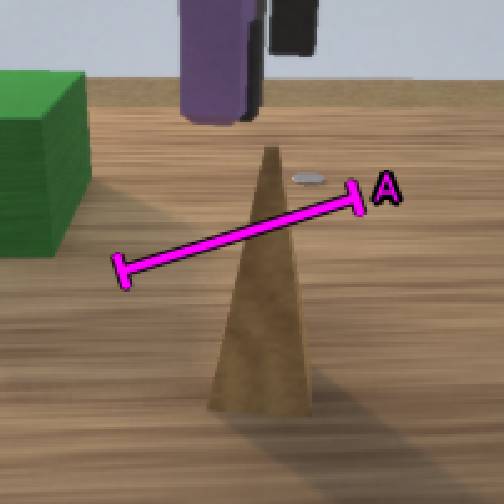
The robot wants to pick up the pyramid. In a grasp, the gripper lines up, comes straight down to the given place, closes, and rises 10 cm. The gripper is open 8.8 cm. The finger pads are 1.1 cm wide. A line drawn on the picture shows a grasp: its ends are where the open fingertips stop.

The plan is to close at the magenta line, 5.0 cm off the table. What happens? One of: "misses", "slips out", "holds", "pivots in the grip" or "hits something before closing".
holds
